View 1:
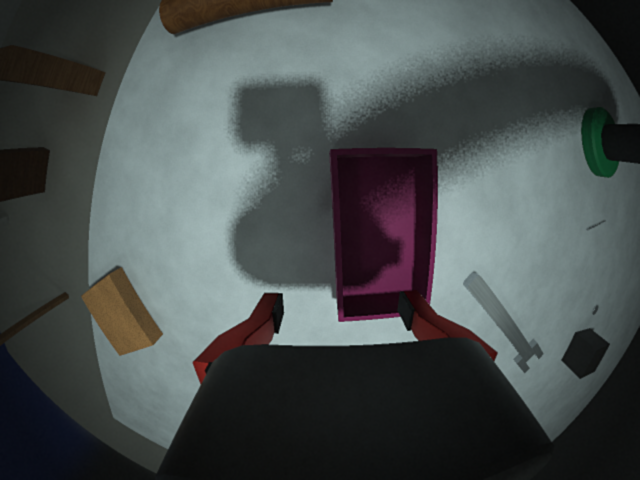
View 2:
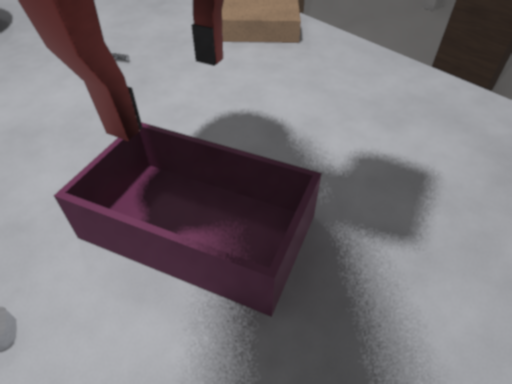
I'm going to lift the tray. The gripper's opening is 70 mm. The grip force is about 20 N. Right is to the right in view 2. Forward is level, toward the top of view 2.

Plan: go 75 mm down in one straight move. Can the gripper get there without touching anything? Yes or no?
No
